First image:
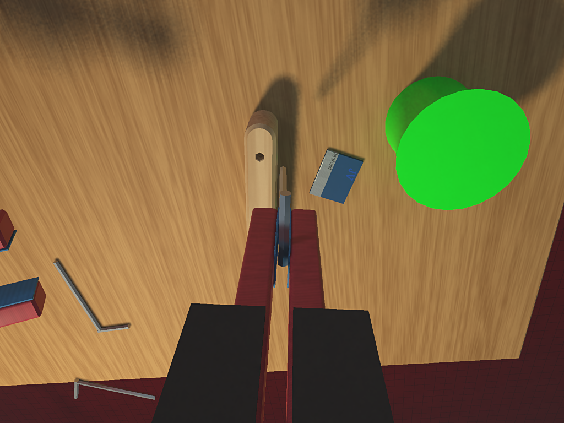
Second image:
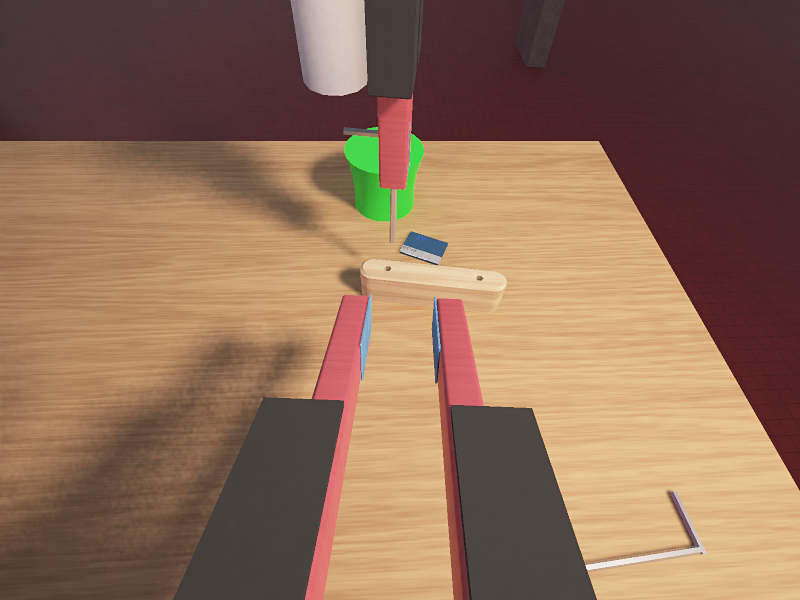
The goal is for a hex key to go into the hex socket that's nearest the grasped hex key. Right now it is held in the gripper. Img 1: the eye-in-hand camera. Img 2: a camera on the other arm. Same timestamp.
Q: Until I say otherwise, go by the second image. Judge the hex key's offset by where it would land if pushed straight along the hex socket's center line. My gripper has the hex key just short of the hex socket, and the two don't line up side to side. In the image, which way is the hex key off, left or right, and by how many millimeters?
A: Right, 3.2 mm
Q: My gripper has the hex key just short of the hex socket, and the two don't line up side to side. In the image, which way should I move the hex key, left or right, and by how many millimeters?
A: Left, 3.2 mm
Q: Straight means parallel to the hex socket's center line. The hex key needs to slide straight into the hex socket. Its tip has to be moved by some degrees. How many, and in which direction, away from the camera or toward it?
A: 2 degrees, away from the camera.
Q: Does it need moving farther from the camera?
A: No.
